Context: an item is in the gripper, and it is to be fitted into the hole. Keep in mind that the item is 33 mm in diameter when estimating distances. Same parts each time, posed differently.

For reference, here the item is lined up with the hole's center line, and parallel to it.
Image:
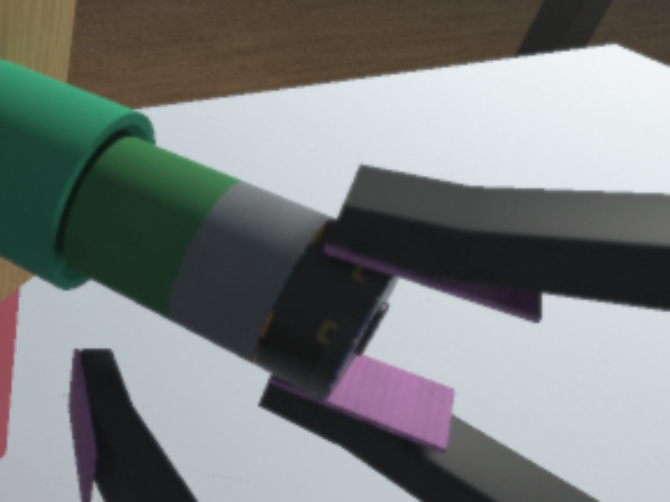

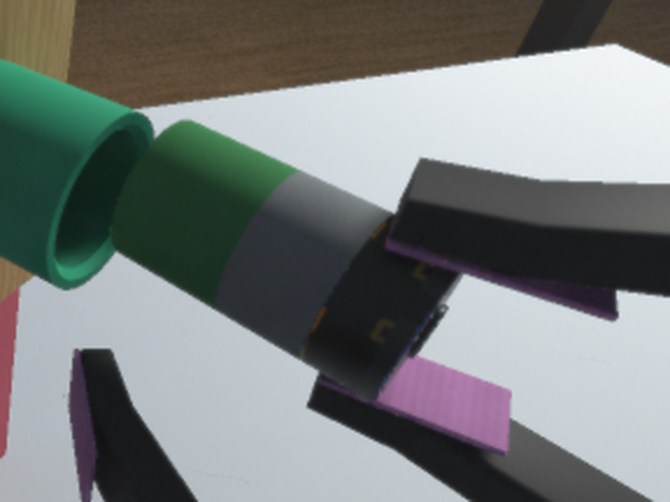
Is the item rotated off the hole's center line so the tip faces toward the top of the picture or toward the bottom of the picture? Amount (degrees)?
Up, 4°

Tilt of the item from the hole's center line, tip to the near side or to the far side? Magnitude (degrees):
Far side, 2°

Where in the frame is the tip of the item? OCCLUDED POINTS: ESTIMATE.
(155, 188)

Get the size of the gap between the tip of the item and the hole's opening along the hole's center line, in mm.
8.8 mm

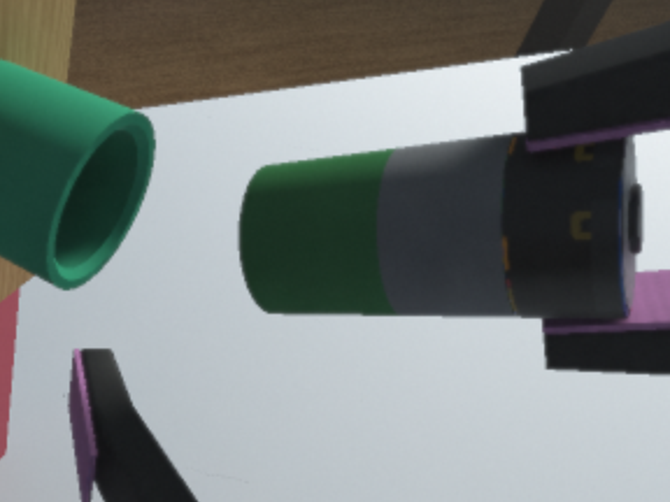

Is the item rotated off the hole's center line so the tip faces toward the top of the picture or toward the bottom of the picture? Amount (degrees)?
Down, 25°

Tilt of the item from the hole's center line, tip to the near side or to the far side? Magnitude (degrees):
Far side, 16°

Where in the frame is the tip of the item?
(271, 239)

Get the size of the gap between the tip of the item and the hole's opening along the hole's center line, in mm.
34.6 mm

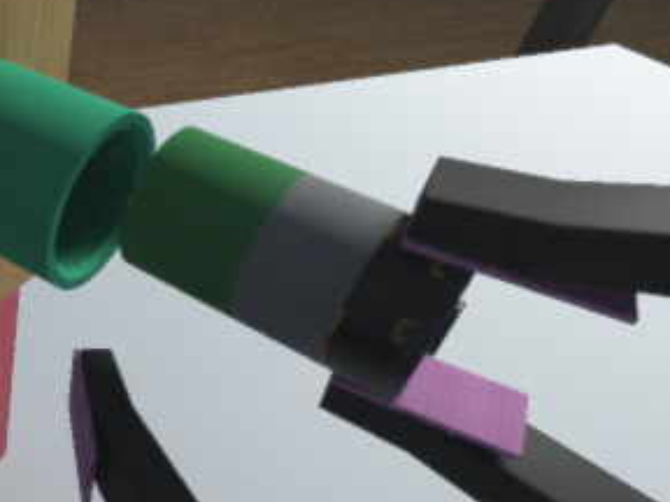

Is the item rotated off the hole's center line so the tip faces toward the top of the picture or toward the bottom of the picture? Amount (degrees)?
Up, 1°

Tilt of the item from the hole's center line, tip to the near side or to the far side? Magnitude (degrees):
Far side, 2°

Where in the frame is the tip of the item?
(161, 196)

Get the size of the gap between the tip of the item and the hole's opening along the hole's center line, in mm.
11.1 mm

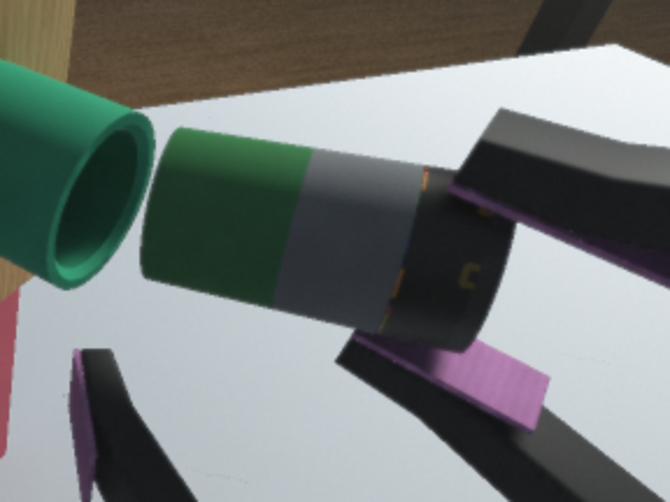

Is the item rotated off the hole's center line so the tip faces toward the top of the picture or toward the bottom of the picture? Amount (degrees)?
Down, 13°

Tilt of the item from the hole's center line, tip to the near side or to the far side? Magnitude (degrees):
Near side, 7°

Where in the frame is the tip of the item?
(163, 204)

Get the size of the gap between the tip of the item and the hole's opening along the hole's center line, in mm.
14.3 mm
